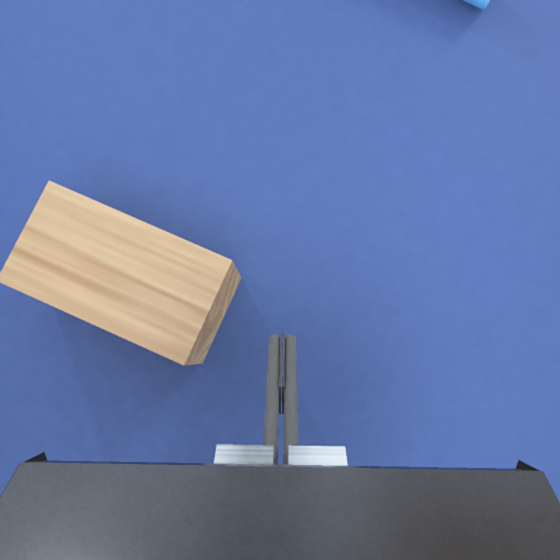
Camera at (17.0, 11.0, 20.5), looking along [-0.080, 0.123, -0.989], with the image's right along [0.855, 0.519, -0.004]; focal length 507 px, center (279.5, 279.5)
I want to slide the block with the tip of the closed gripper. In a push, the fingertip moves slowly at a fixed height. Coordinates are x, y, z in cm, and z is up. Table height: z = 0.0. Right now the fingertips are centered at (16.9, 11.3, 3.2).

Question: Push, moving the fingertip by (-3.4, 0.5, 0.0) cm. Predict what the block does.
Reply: It slides, and turns counterclockwise by about 5° (seen from above).

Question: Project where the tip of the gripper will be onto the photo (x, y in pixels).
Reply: (206, 282)
